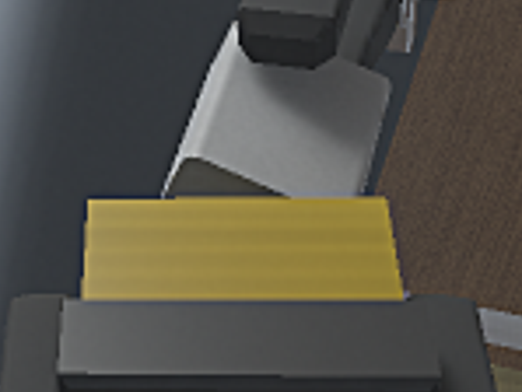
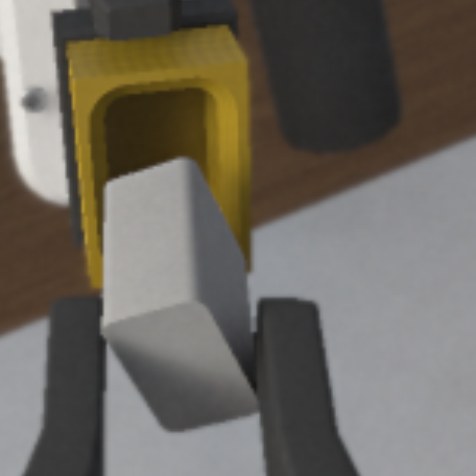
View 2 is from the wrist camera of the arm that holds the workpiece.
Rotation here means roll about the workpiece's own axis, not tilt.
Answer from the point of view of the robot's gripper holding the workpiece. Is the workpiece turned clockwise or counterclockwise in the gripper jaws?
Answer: counterclockwise

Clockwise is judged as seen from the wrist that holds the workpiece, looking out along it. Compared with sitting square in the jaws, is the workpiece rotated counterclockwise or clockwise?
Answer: counterclockwise

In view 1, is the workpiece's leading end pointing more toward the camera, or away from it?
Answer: toward

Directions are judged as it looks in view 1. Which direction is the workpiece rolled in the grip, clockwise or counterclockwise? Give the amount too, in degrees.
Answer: clockwise, 23°

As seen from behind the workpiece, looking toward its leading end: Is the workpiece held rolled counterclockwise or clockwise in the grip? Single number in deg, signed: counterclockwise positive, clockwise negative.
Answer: 23
